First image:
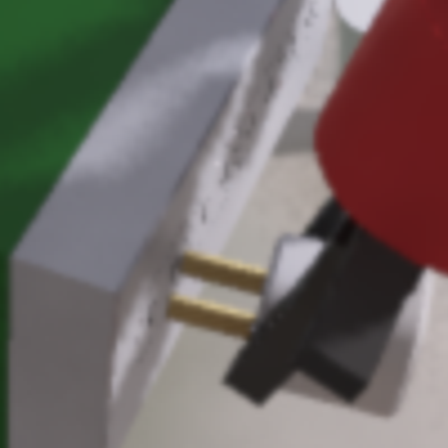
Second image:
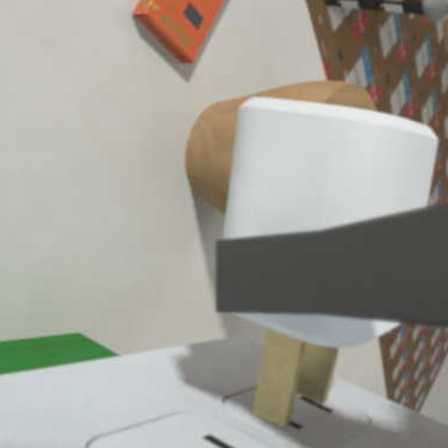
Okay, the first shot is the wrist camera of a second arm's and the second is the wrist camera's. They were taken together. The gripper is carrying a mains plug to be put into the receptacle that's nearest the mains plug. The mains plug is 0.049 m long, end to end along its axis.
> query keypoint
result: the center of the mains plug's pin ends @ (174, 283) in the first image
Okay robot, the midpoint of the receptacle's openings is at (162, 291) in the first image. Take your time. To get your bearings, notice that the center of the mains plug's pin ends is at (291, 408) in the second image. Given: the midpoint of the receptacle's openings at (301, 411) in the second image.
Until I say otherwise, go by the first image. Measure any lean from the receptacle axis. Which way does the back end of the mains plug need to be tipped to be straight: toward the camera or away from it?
The back end needs to be tipped toward the camera.
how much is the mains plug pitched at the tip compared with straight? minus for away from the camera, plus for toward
+7°
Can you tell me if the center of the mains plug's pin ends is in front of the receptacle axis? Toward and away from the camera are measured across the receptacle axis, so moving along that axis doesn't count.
No
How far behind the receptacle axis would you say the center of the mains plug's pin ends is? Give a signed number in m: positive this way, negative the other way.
+0.0027
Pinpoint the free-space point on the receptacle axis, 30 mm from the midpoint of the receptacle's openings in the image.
(306, 341)
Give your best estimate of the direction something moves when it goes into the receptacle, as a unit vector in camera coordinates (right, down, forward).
[-0.93, -0.32, 0.17]
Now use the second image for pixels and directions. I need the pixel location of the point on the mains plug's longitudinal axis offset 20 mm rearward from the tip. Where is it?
(312, 297)
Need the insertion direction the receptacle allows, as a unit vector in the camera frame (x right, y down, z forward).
[-0.23, 0.95, 0.23]
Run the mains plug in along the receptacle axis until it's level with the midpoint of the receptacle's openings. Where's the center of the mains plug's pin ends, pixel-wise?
(289, 414)
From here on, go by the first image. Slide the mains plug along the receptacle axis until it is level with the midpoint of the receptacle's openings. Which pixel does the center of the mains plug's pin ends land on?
(168, 281)
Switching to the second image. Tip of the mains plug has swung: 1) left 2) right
2
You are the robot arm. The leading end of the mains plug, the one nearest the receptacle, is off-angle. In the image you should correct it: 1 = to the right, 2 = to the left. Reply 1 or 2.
2
